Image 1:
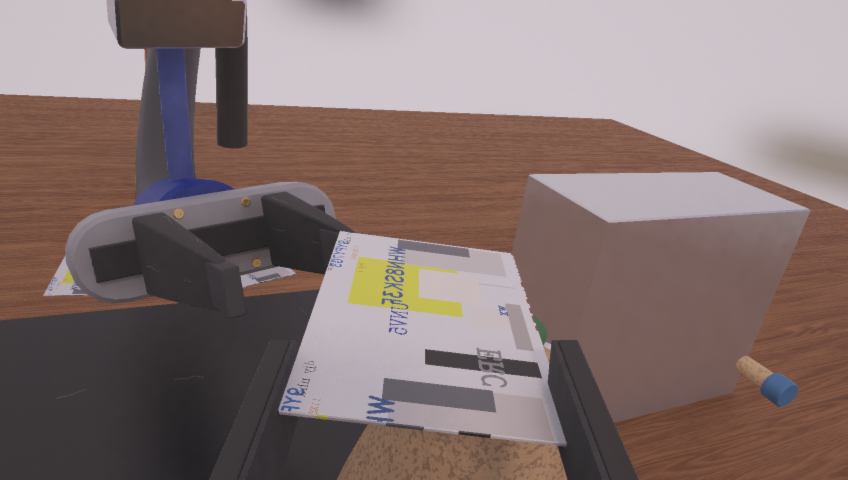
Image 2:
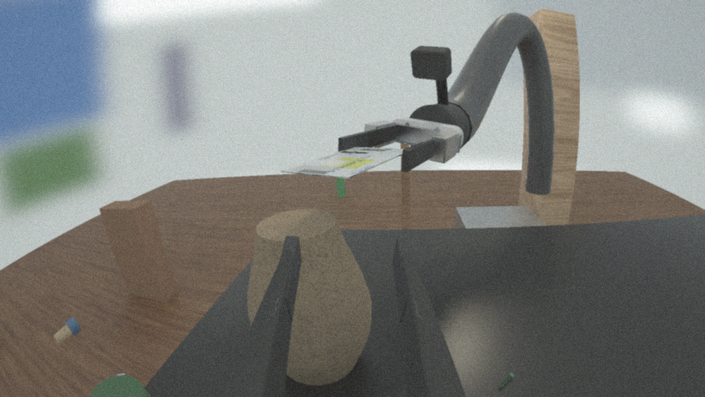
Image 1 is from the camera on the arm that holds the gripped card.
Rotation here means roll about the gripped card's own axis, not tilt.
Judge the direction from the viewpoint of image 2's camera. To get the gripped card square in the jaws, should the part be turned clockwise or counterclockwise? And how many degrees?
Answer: Clockwise, 8°
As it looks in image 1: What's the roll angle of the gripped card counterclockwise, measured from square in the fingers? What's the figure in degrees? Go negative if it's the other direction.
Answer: -8
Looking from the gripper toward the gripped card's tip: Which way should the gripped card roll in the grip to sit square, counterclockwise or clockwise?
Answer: Counterclockwise
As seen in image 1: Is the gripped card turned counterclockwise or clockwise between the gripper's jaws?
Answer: Clockwise
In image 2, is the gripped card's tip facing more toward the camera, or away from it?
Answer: Toward
